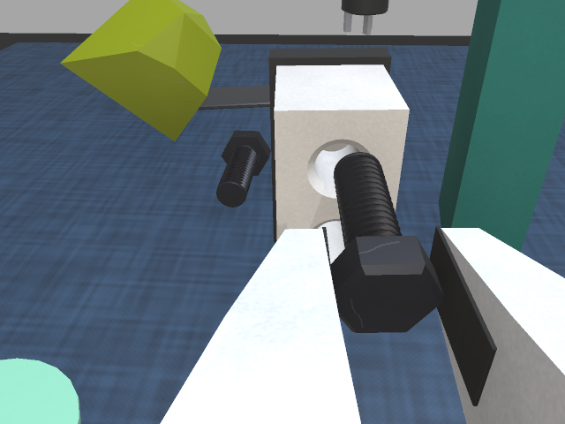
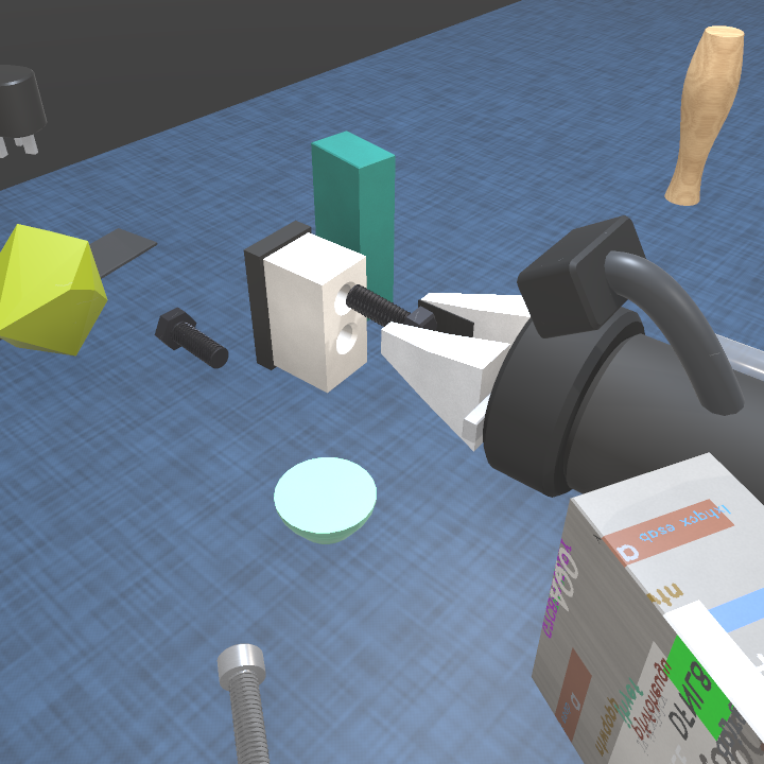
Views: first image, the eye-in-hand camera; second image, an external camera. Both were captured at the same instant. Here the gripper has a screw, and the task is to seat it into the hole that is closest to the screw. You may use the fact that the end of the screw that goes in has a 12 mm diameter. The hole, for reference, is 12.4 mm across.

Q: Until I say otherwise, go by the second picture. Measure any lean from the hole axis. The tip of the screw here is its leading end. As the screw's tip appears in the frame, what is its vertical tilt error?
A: Tip tilted up
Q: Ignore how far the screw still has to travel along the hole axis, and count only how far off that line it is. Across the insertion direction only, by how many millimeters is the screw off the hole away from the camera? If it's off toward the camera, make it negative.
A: +3.0 mm
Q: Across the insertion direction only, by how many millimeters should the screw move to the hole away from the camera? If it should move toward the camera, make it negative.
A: -3.0 mm
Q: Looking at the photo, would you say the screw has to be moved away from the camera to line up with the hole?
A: No
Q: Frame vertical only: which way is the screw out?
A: Toward the top
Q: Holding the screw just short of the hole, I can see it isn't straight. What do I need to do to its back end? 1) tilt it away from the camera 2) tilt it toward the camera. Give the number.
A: 2
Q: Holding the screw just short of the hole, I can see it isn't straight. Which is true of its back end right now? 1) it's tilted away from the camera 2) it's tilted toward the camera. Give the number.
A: 1
